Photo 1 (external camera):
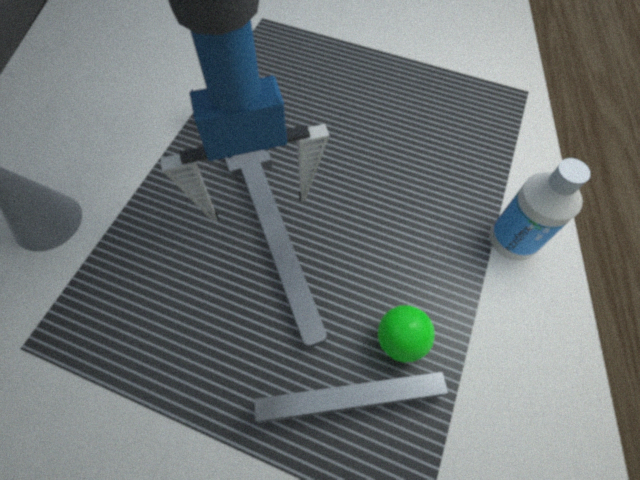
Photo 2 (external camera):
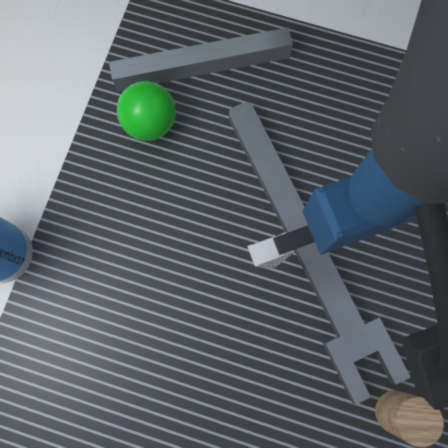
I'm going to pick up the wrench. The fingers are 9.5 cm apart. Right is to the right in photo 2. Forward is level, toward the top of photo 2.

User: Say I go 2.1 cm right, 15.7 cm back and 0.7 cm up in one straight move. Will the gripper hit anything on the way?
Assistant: Yes
